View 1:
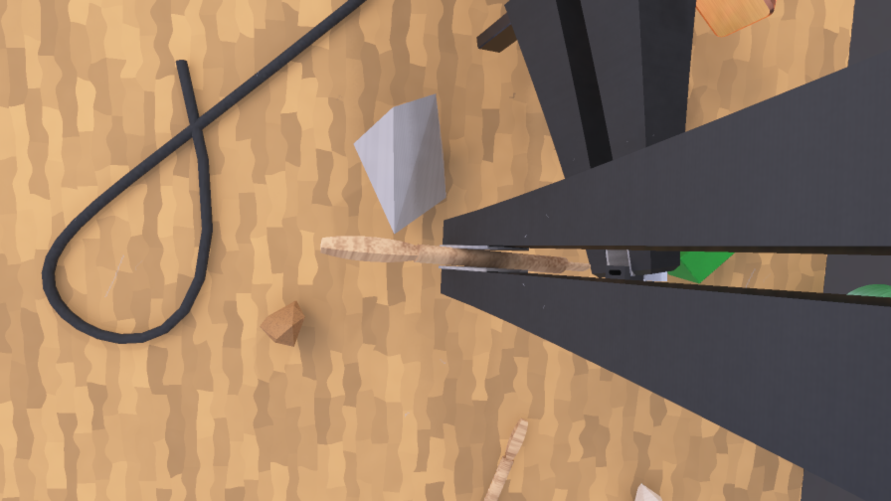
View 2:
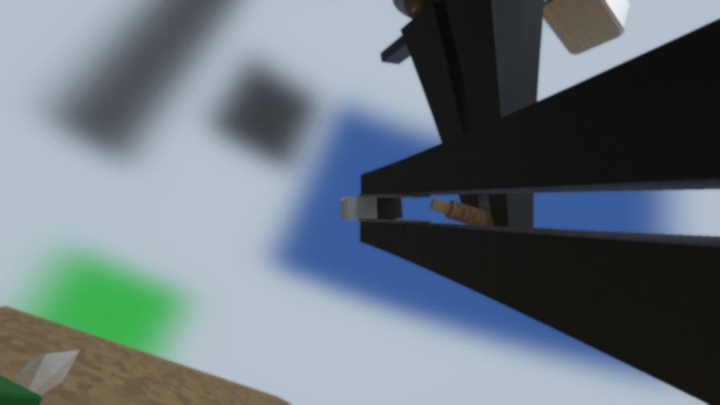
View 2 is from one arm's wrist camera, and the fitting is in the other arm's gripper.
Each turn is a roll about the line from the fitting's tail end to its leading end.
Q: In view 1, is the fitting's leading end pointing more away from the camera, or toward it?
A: Away
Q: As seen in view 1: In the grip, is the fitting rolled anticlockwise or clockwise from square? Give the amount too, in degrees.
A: Anticlockwise, 20.0°
